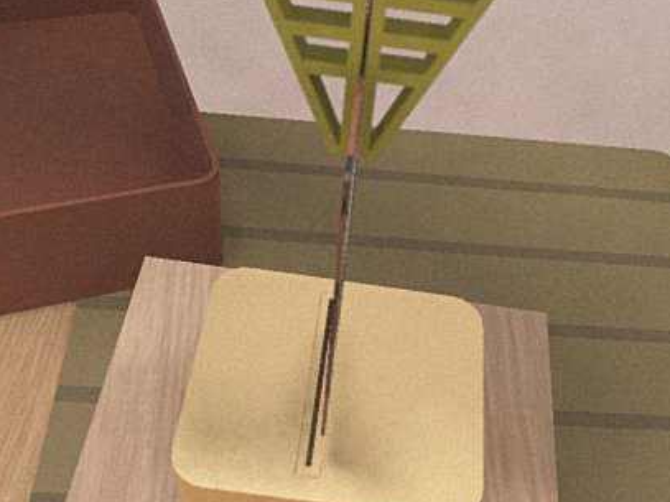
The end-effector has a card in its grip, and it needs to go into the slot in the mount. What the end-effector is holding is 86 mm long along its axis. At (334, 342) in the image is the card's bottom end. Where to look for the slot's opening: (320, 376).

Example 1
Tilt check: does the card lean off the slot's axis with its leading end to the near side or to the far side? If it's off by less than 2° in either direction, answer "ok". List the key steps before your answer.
If it were straight, the card would be seen about 36° from end-on
It's seen about 32° from end-on
Its upper end leans 36 - 32 = 4° to the near side, so its leading end points to the far side
Answer: Far side
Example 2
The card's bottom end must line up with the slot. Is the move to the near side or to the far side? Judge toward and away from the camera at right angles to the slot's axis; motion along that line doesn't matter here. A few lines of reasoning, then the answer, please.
Leading end at (334, 342), slot at (320, 376)
Gap along the axis ≈ 12.9 mm
Pushed straight in, it lands at (330, 369)
Its miss has a component of 7.7 px to the far side
Scale that way ≈ 3.07 px/mm
Offset = 7.7 / 3.07 = 2.5 mm
Answer: Near side
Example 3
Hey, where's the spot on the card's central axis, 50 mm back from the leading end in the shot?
(348, 210)
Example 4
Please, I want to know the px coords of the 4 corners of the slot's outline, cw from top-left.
(328, 300), (334, 300), (311, 464), (305, 463)
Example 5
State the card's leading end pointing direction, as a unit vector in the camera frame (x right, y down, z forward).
[-0.08, 0.48, 0.87]
